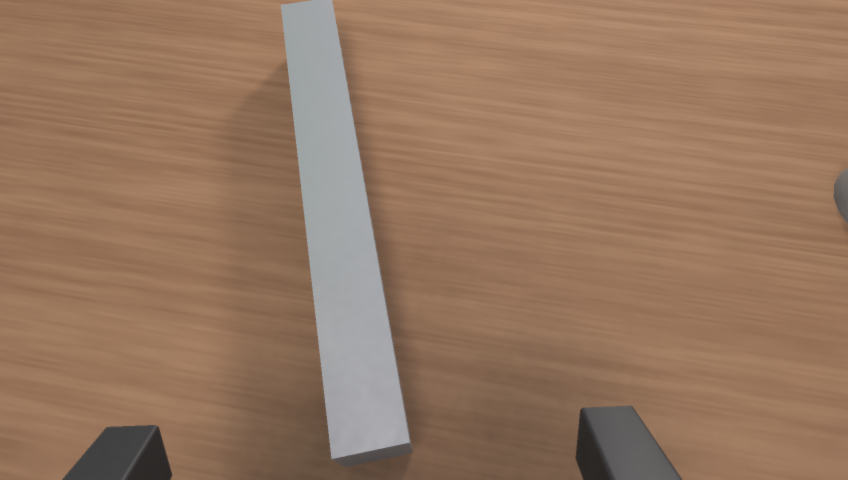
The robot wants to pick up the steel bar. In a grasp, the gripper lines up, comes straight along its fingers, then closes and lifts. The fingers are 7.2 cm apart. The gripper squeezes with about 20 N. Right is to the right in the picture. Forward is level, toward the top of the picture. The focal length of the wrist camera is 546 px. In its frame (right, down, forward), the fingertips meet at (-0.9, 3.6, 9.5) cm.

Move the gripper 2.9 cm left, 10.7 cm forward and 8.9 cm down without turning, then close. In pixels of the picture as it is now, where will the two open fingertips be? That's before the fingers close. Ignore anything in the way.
(246, 199) and (422, 192)

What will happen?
It's held firmly, and lifts cleanly.
